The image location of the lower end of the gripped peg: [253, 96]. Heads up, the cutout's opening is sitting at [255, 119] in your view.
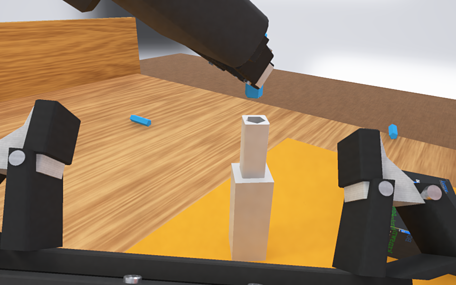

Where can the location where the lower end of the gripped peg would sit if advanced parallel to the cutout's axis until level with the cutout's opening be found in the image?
[251, 119]

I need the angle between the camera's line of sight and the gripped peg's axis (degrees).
73 degrees

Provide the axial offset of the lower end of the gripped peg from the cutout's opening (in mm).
17 mm

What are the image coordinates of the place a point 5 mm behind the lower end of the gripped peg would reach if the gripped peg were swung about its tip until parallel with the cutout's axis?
[253, 89]

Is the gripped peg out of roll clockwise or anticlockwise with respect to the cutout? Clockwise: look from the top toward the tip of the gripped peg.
anticlockwise

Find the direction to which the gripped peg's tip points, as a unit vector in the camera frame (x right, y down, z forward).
[-0.03, 0.90, 0.43]

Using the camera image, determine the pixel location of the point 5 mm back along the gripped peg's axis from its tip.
[253, 89]
